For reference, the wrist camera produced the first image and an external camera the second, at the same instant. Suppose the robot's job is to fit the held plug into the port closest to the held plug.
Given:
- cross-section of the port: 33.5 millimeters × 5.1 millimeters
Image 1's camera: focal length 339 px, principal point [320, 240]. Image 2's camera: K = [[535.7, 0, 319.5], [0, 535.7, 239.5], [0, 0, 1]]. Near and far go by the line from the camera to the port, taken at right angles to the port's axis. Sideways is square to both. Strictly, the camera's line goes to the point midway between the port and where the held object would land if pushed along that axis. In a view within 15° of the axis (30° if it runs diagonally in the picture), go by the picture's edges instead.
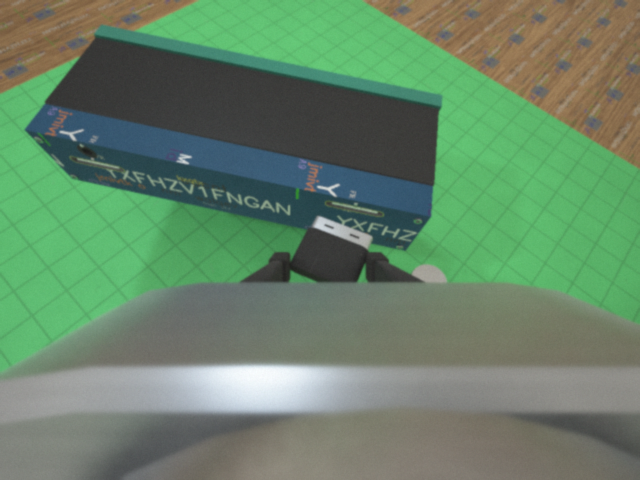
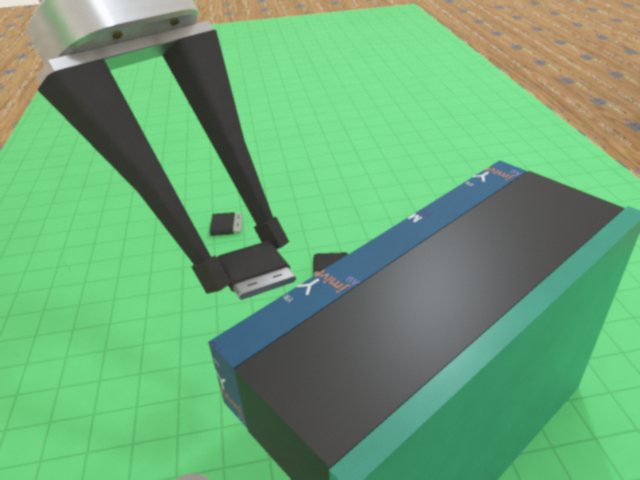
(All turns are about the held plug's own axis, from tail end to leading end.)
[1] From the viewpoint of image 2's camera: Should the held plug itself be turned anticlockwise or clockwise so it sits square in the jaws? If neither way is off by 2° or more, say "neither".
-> neither
